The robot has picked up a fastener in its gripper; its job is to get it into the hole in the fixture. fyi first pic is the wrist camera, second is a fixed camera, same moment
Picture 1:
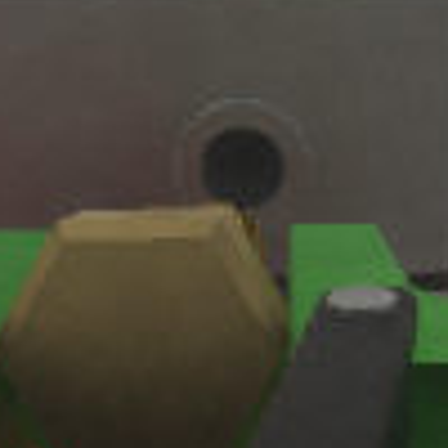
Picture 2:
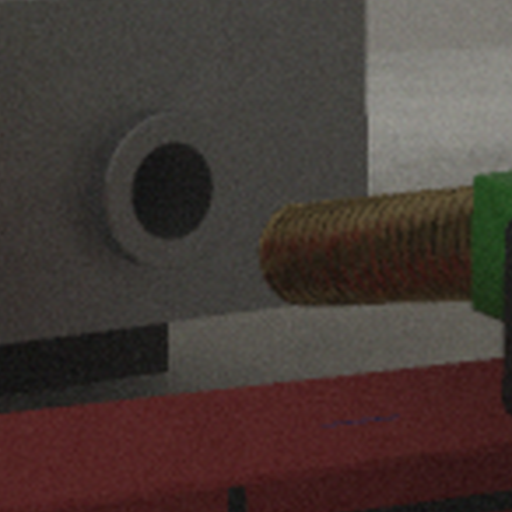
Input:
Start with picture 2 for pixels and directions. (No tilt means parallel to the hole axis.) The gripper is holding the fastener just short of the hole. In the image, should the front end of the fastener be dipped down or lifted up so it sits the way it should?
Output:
up
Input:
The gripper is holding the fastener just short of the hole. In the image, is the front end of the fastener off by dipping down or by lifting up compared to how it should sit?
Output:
down
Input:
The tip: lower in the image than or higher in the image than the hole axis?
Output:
Lower
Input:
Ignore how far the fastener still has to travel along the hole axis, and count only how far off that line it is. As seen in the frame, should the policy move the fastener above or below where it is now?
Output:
Above
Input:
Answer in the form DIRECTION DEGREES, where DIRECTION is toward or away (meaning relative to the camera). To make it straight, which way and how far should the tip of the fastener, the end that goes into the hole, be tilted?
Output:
toward 3
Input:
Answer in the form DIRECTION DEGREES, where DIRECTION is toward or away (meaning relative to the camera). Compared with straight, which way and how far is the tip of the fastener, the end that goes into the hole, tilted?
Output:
away 3
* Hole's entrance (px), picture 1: (242, 168)
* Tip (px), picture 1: (219, 249)
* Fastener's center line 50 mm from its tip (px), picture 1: (181, 303)
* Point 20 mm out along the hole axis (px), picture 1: (236, 204)
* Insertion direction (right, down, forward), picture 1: [-0.02, -0.27, 0.96]
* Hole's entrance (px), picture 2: (172, 191)
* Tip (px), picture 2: (298, 255)
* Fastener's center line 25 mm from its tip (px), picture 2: (435, 245)
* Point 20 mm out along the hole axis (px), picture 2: (266, 213)
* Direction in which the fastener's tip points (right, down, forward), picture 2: [-0.45, 0.21, 0.87]
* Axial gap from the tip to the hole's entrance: 28.6 mm
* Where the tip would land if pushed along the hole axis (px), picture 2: (161, 220)
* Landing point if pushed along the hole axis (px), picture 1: (230, 192)
